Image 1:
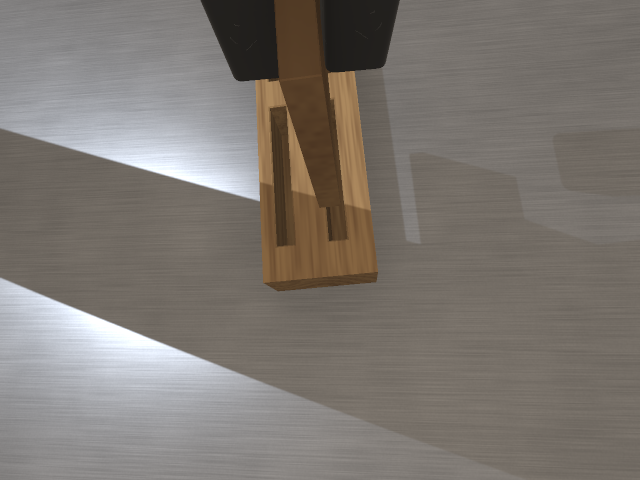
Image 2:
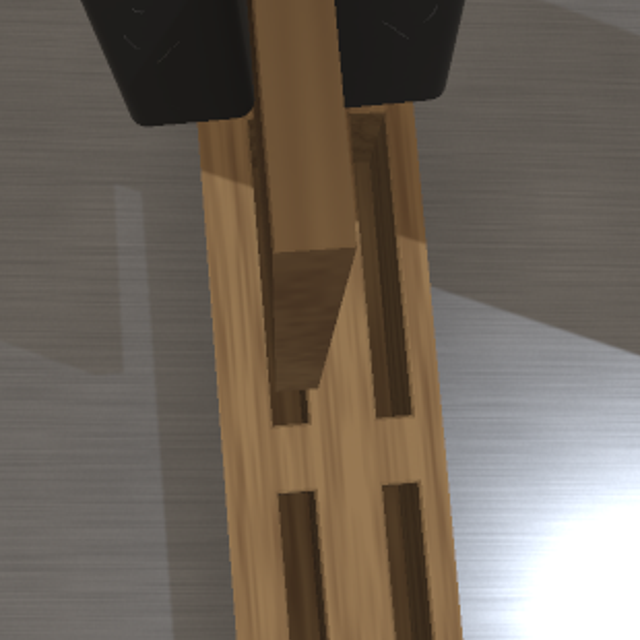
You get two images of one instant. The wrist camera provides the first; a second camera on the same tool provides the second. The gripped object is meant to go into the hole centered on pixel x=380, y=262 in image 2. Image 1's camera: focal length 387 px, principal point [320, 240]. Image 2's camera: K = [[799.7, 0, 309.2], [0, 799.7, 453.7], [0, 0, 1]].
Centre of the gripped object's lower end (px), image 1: [321, 113]
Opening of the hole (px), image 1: [281, 172]
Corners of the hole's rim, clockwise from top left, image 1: [269, 107], [286, 105], [294, 244], [276, 246]
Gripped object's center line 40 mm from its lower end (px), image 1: [303, 8]
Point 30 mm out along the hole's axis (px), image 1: [262, 133]
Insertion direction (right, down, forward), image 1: [0.12, 0.25, 0.96]
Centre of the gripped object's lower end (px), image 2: [280, 190]
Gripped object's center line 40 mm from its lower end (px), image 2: [280, 20]
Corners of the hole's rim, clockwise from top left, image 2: [349, 112], [384, 110], [412, 414], [376, 417]
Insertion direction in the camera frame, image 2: [-0.06, 0.07, 1.00]
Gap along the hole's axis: 37.7 mm
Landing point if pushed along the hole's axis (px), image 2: [276, 266]
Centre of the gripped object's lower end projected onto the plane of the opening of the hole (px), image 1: [332, 167]
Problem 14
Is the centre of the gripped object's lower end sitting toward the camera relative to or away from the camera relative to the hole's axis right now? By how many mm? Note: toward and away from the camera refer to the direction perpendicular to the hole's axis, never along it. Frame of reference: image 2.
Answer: Toward, 6.5 mm
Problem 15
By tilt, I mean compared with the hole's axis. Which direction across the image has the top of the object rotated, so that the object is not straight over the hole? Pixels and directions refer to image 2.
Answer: Left
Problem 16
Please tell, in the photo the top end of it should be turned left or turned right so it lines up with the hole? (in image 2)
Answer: right
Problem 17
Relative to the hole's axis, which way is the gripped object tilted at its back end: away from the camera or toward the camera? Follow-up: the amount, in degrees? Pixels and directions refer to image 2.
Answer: Away, 1 degree
